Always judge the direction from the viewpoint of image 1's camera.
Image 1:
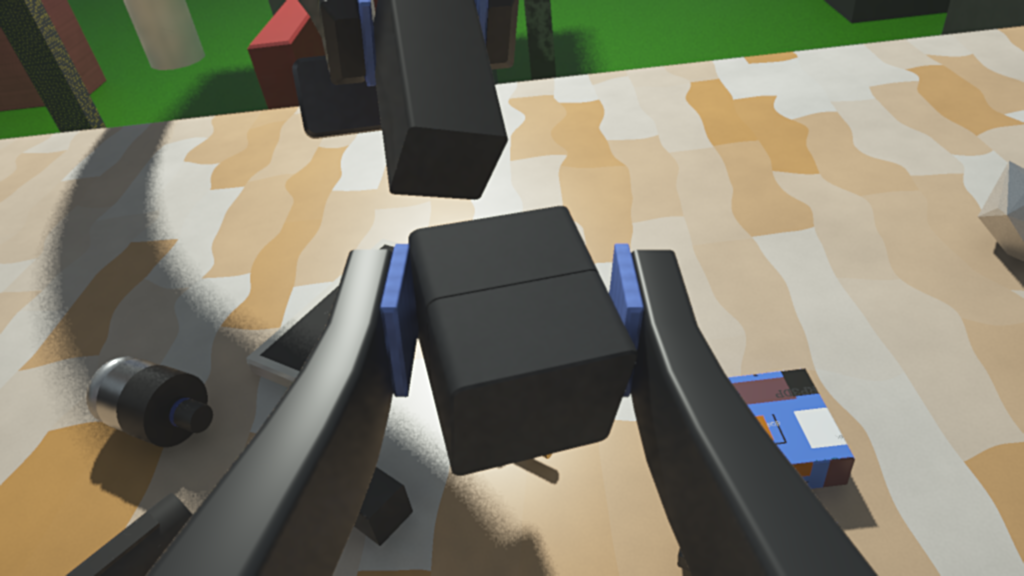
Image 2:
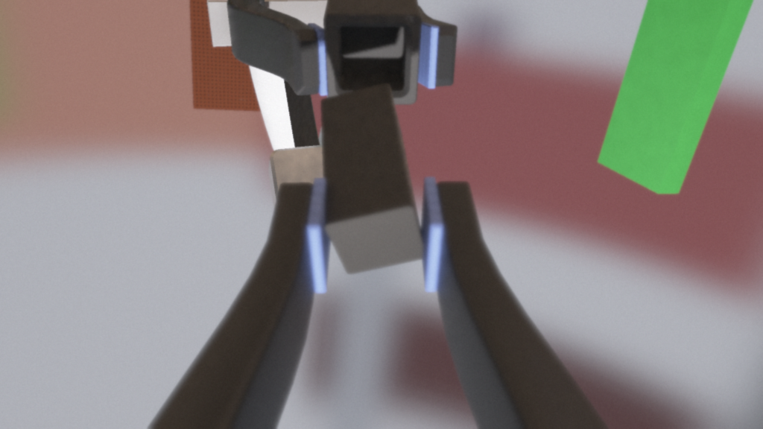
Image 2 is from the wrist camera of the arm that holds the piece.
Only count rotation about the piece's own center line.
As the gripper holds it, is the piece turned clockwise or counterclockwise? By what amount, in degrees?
clockwise, 13°
